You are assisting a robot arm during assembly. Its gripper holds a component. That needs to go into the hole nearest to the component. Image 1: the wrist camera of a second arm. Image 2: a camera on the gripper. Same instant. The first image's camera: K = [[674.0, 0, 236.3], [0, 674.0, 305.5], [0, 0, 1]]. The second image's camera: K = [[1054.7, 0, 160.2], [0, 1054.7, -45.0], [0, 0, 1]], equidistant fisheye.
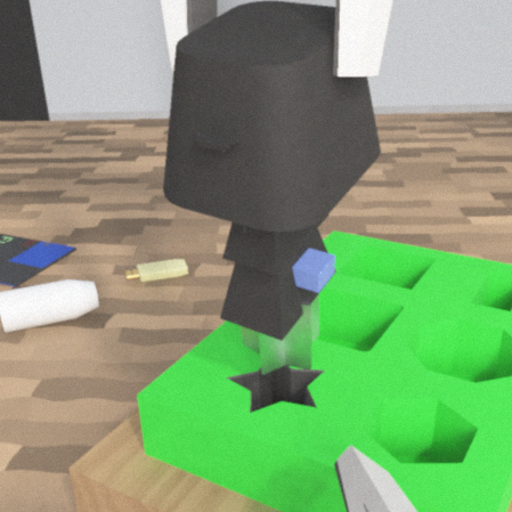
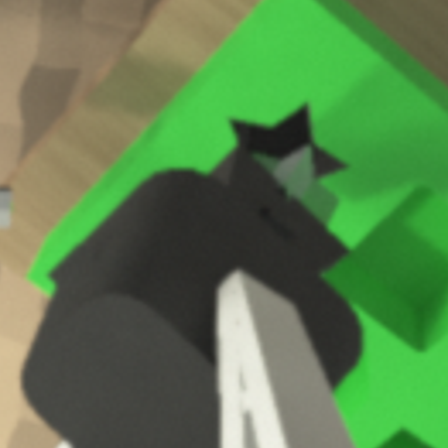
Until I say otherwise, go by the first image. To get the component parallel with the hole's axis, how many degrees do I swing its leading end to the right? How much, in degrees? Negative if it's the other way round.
-2
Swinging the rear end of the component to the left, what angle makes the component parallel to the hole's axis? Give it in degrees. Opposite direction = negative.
-2
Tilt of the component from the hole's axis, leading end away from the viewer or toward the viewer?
away
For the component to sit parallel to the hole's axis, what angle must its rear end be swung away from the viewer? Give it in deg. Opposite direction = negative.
+12
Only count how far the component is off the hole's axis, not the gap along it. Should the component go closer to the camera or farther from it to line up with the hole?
Closer
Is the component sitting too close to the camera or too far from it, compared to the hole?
Too far
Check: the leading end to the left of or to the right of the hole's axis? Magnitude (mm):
right, 1.5 mm
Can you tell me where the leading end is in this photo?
(282, 349)
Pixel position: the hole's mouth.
(277, 383)
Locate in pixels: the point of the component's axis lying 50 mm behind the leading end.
(275, 199)
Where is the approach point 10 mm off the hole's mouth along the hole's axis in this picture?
(277, 354)
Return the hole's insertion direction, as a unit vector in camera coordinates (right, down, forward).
[0.04, 0.87, 0.49]
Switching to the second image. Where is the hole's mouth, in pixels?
(280, 160)
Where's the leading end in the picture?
(288, 187)
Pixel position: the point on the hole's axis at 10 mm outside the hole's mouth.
(278, 179)
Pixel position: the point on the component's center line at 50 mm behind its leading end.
(222, 291)
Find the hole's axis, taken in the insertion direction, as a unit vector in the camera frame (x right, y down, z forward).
[0.15, -0.23, 0.96]
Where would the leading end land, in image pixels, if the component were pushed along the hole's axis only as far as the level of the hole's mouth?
(290, 168)
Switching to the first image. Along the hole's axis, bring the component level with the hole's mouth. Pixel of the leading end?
(282, 378)
